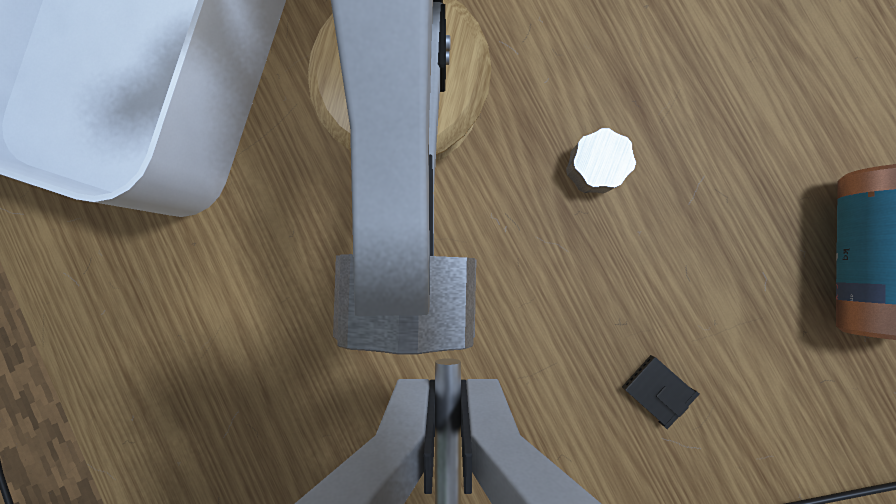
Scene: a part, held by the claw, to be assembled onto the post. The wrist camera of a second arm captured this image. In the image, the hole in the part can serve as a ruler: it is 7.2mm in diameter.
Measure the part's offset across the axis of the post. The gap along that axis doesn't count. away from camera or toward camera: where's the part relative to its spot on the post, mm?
toward camera, 30 mm
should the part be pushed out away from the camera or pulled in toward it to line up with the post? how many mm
pushed out away from the camera, 30 mm
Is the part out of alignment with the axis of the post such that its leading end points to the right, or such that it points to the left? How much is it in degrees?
1° left
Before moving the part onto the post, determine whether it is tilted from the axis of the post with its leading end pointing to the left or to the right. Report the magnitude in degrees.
1° left
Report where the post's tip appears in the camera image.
(447,361)
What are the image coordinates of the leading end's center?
(405,339)
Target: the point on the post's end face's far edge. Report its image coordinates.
(447,358)
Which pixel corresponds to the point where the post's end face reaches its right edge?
(460,361)
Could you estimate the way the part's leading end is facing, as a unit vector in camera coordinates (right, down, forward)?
[-0.02, 1.00, -0.04]
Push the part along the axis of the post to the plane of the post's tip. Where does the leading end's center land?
(405,401)
